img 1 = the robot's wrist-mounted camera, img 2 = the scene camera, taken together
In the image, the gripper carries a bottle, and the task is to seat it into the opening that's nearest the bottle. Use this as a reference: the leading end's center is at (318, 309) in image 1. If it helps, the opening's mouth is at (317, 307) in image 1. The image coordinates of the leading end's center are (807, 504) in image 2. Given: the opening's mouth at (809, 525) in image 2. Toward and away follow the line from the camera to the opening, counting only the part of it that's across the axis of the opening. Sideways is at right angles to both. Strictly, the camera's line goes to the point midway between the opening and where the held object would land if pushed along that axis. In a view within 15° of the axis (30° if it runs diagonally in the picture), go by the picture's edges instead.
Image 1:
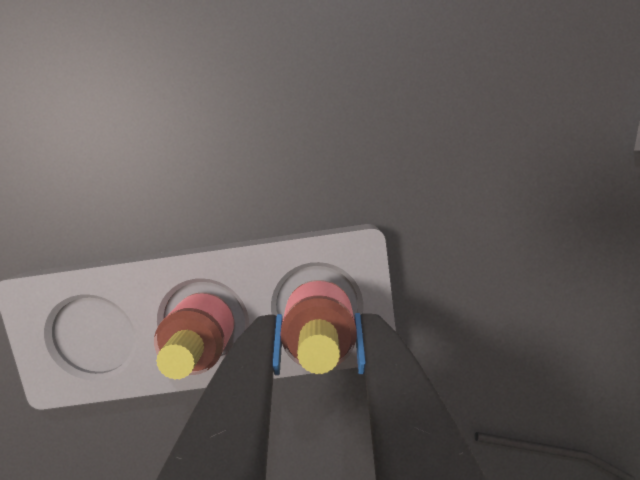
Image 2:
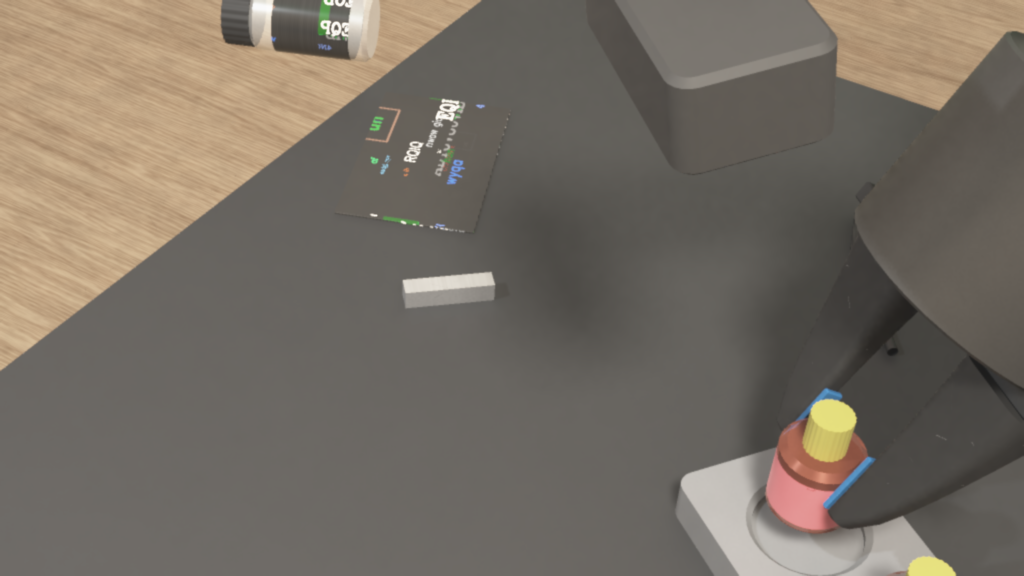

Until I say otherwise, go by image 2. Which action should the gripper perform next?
It's lined up and straight, so push it straight in.
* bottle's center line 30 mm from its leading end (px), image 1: (318, 343)
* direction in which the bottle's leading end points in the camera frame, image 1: [0.00, -0.19, 0.98]
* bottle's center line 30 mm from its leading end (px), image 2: (828, 433)
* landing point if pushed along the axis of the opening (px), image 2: (801, 525)
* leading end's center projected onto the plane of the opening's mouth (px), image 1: (318, 301)

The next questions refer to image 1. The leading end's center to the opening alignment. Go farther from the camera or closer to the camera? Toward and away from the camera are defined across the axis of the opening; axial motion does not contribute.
farther

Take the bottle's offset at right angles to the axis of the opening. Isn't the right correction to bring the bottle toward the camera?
No
